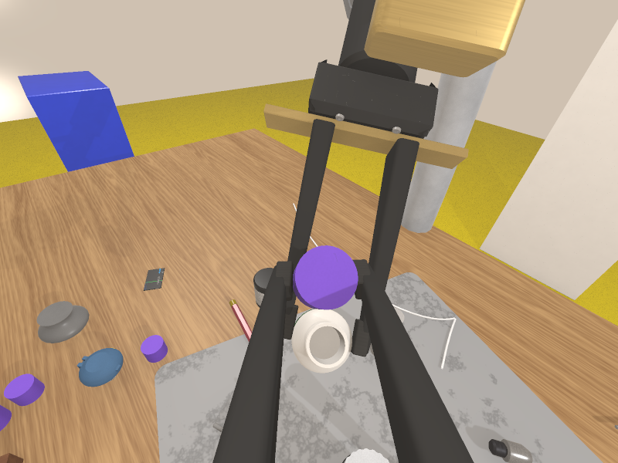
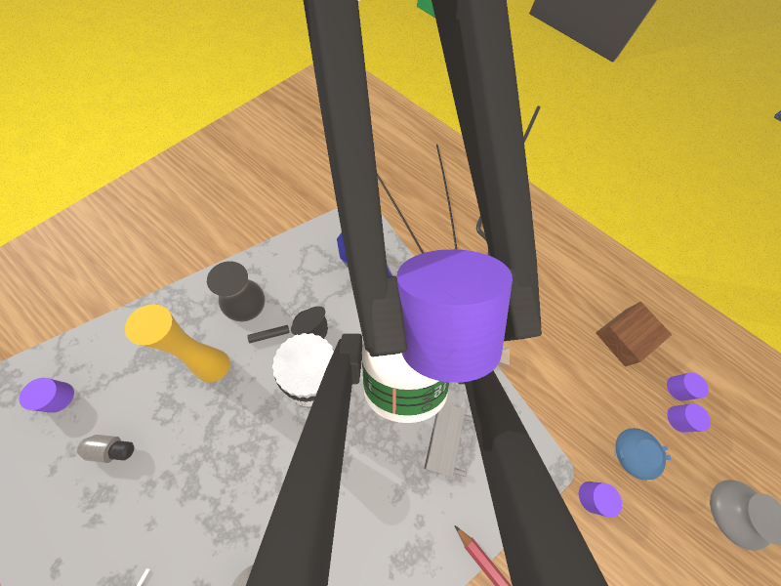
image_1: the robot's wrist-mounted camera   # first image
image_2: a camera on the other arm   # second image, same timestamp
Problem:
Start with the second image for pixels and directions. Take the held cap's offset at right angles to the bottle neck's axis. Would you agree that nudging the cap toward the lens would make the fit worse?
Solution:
Yes
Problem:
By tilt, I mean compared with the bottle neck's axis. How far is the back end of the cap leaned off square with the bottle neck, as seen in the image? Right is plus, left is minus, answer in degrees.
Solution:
-3°
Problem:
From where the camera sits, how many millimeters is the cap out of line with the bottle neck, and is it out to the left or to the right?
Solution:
13.0 mm, to the right
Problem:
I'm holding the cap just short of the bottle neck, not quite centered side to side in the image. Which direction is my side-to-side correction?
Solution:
Leftward.
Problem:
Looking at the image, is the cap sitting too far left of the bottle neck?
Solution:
No
